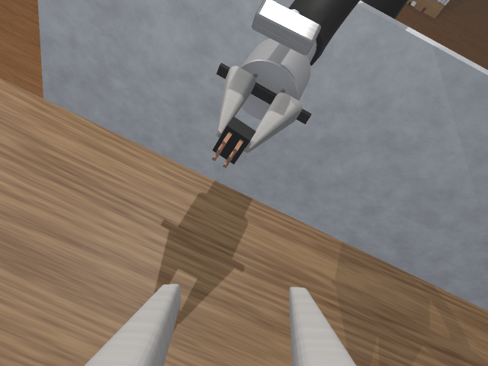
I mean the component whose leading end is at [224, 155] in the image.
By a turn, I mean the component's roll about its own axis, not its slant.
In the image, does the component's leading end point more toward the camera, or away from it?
Toward
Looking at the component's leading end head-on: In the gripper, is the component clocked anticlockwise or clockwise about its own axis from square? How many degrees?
5° clockwise
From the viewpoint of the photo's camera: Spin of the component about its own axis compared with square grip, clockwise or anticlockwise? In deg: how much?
5° clockwise
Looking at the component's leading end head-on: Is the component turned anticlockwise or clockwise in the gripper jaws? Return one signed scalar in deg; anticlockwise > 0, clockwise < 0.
-5
